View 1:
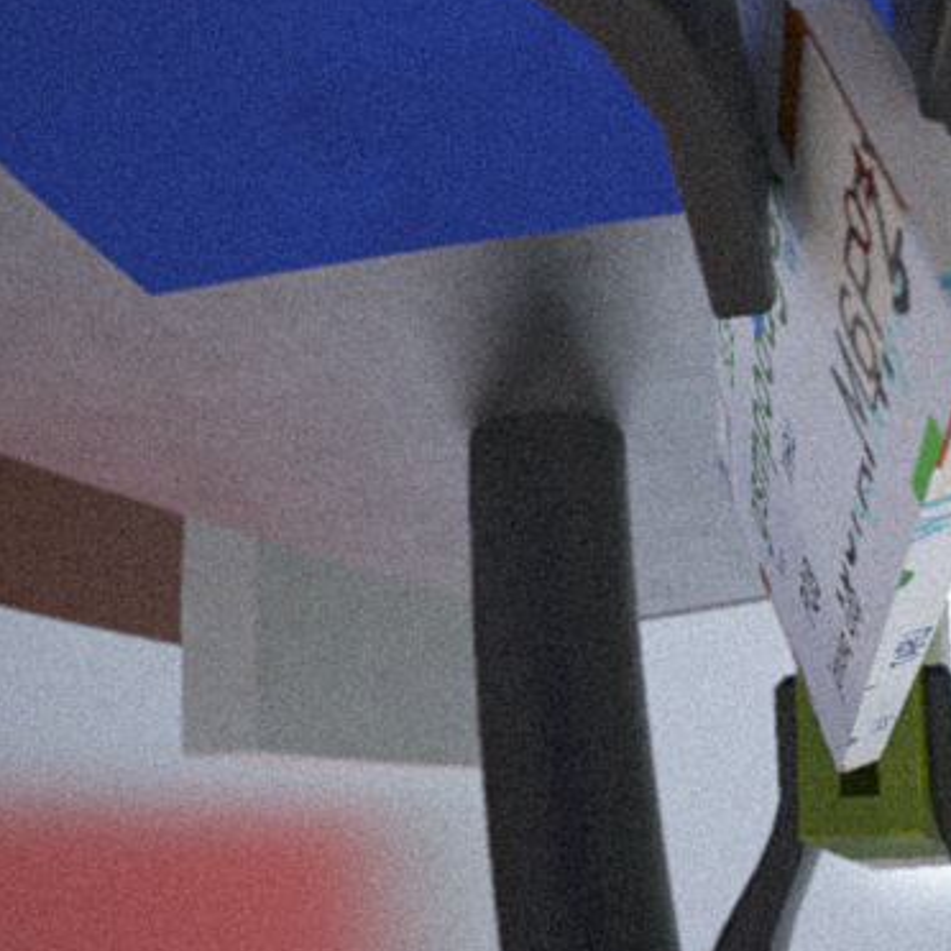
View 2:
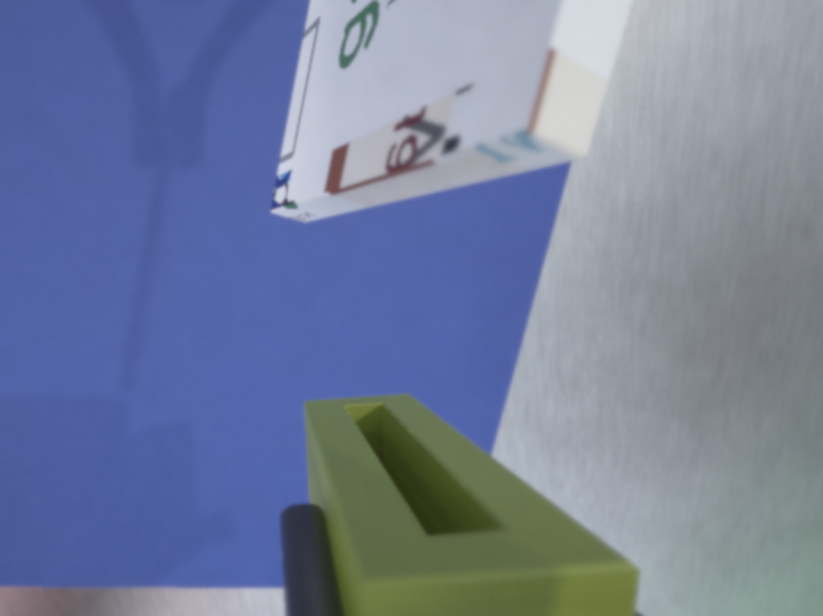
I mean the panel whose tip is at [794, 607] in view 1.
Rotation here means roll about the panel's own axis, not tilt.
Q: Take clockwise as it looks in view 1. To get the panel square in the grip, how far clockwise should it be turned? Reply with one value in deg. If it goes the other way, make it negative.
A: +15
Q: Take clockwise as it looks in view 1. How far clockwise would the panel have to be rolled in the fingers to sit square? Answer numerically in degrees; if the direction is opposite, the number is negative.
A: +15
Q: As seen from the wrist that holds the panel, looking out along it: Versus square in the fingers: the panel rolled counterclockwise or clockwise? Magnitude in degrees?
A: Counterclockwise, 15°
